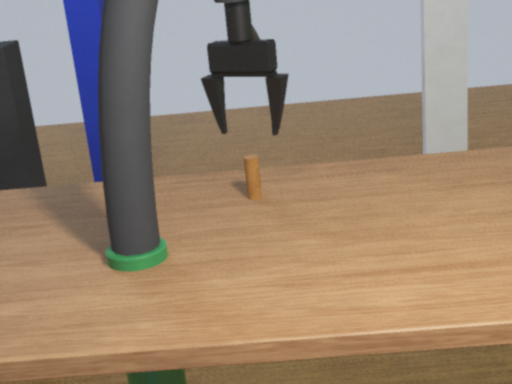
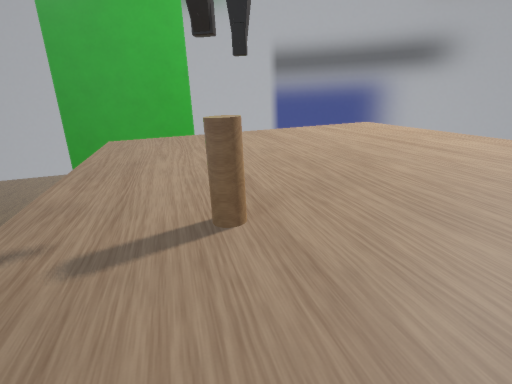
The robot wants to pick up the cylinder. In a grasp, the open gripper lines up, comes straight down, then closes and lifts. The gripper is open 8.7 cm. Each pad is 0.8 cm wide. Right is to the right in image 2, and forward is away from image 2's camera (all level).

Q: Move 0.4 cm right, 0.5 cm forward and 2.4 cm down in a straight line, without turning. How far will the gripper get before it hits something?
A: All the way
